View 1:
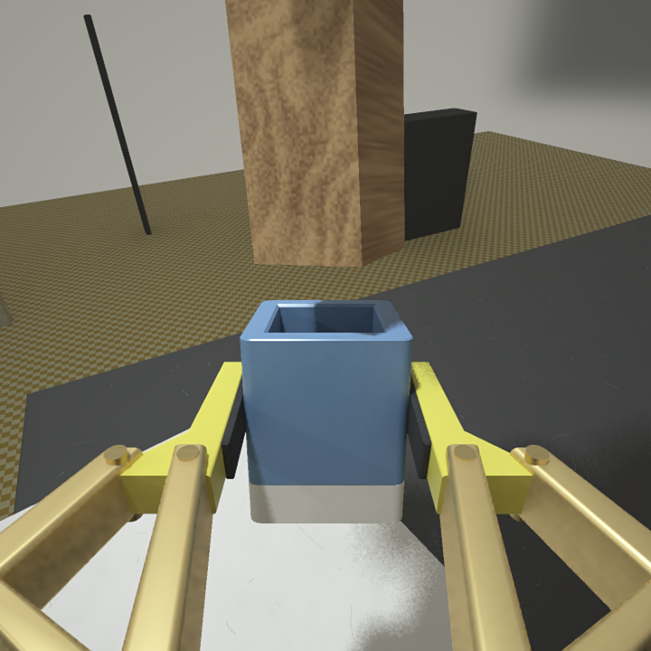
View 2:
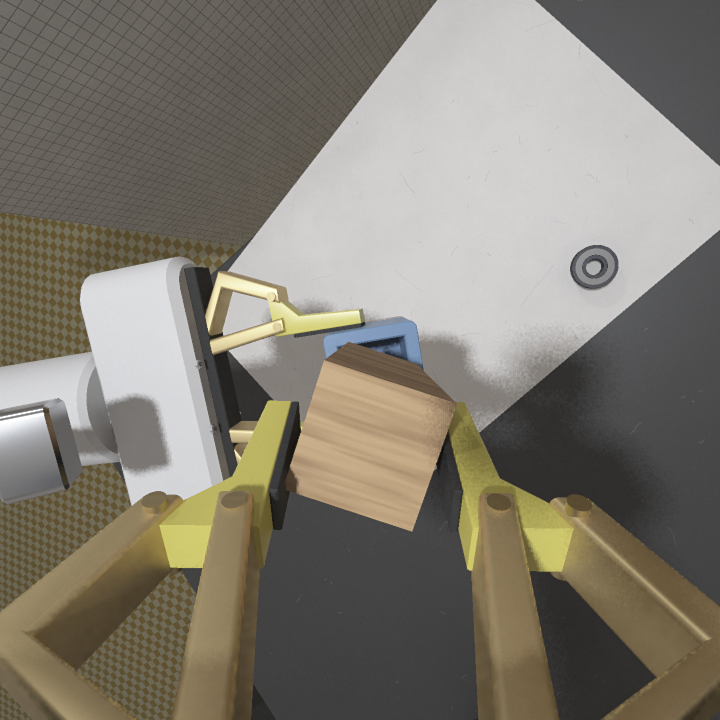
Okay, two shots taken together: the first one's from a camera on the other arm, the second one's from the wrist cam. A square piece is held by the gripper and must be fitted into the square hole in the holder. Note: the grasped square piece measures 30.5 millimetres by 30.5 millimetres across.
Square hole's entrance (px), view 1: (326, 316)
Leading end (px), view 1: (333, 255)
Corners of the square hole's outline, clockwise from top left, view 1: (279, 304), (373, 304), (385, 331), (266, 331)
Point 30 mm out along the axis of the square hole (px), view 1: (326, 210)
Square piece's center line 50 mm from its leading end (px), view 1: (321, 44)
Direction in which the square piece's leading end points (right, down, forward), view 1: [0.06, 0.95, 0.31]
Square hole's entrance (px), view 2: (376, 374)
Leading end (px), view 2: (371, 386)
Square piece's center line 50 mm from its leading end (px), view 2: (370, 407)
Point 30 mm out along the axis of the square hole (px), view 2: (379, 386)
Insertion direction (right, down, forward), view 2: [-0.01, -0.15, 0.99]
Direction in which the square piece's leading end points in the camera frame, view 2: [0.03, -0.09, 1.00]
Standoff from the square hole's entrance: 18.2 mm
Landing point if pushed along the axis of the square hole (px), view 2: (370, 379)
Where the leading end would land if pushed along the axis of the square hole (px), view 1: (332, 319)
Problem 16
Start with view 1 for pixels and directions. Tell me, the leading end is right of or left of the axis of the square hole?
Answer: Right
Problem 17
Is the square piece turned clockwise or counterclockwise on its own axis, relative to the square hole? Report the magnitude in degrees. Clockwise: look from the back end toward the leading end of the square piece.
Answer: Clockwise, 28°
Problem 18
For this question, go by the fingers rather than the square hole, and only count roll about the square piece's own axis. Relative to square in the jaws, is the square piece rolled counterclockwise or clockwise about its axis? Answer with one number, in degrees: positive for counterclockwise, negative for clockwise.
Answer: -18
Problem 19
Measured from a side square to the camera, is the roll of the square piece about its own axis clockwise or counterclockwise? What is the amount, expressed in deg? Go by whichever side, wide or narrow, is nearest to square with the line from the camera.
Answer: Clockwise, 27°
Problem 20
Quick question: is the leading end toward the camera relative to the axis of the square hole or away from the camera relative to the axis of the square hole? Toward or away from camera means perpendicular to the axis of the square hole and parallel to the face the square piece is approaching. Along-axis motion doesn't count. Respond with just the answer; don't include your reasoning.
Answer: Toward
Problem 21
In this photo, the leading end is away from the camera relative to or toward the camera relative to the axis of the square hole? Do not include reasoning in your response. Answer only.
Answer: Toward
